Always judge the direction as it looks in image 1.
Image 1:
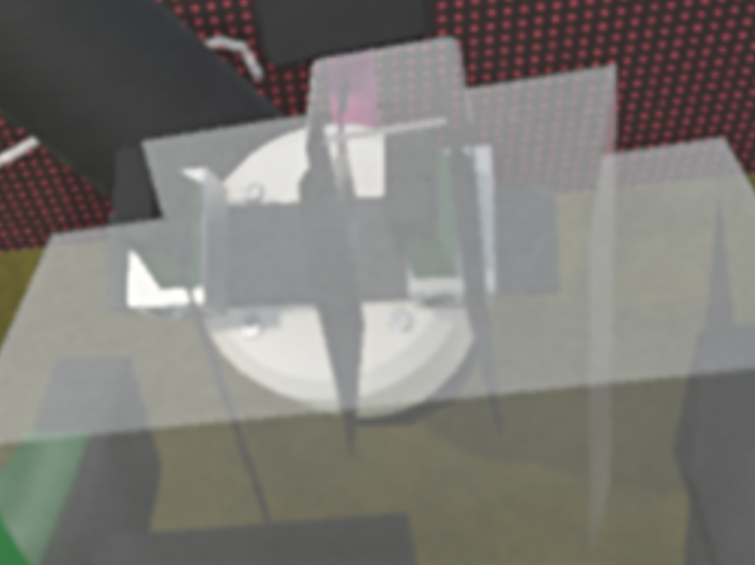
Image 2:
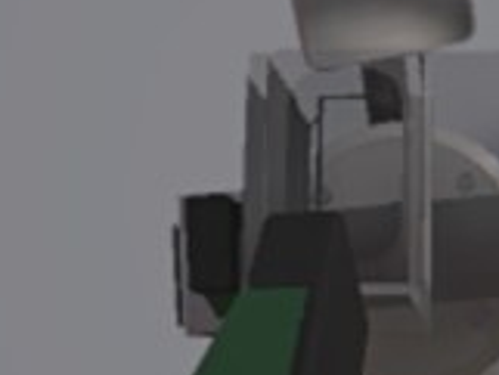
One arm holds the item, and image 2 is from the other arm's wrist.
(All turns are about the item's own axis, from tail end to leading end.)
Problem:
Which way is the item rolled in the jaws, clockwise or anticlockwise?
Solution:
Anticlockwise
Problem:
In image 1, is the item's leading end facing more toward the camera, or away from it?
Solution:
Away
